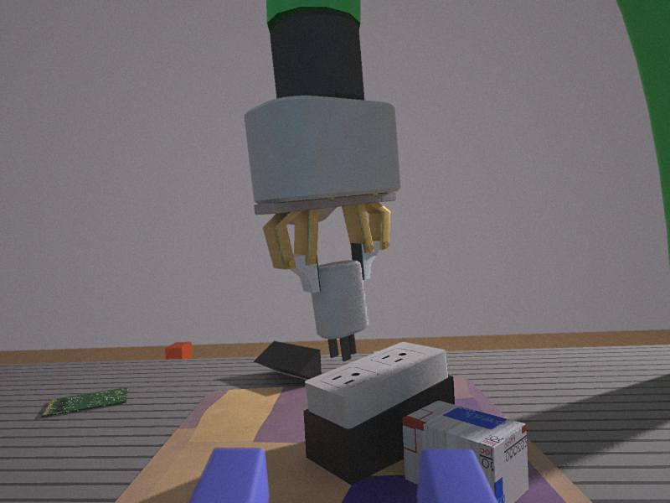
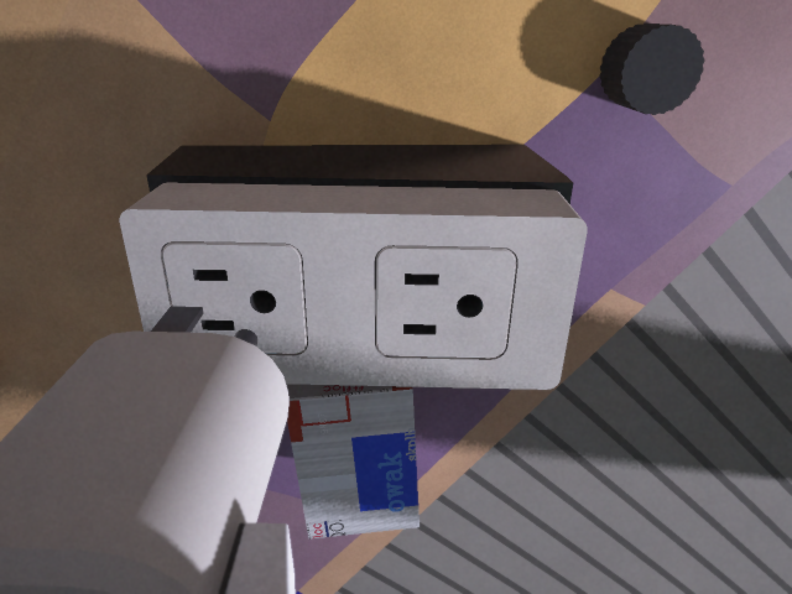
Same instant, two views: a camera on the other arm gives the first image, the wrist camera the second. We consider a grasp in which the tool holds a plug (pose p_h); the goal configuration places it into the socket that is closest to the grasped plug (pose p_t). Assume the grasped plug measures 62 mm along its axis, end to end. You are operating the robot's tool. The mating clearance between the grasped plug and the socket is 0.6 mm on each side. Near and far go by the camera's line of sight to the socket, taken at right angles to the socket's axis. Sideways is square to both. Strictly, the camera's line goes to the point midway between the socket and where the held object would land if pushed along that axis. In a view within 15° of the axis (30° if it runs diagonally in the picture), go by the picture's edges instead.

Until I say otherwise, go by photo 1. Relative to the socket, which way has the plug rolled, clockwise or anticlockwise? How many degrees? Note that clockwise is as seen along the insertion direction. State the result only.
0 deg
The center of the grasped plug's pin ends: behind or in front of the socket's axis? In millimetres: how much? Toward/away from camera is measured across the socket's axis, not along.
0 mm
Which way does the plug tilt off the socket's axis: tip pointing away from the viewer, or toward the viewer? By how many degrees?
0 deg
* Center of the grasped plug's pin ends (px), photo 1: (346, 356)
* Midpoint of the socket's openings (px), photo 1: (348, 377)
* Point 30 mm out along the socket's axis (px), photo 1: (343, 333)
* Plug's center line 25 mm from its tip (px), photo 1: (341, 319)
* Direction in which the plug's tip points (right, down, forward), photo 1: [0.13, 0.99, 0.10]
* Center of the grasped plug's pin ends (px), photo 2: (217, 337)
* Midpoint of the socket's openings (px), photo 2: (236, 301)
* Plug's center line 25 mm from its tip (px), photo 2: (170, 417)
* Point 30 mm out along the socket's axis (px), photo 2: (191, 380)
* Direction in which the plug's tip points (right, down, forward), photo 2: [0.02, -0.45, 0.89]
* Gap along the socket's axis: 15 mm
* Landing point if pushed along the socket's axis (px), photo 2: (237, 303)
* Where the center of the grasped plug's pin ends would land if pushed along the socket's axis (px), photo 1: (349, 377)
